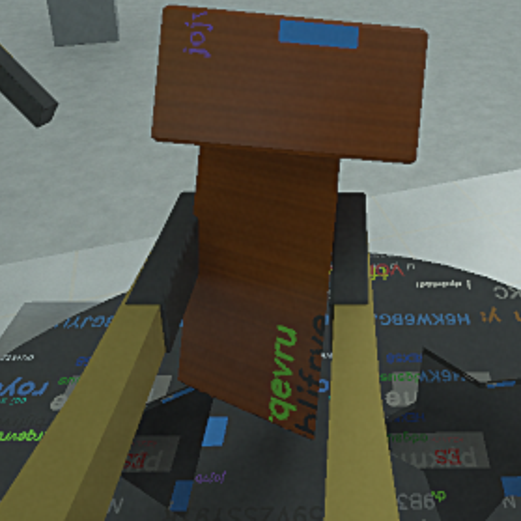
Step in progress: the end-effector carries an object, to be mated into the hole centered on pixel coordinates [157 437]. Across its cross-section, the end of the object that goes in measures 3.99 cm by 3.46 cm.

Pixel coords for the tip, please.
[271, 392]
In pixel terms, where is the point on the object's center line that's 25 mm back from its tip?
[280, 291]
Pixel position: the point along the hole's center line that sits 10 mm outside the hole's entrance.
[153, 407]
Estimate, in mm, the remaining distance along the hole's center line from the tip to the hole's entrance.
13.9 mm
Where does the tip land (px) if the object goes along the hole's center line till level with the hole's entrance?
[273, 433]
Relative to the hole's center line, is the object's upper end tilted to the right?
Yes
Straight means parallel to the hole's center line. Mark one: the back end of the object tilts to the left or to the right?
right
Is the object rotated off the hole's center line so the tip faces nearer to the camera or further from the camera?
Nearer
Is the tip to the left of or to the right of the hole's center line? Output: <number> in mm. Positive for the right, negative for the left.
28.0
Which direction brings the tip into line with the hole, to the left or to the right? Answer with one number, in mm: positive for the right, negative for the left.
-28.0
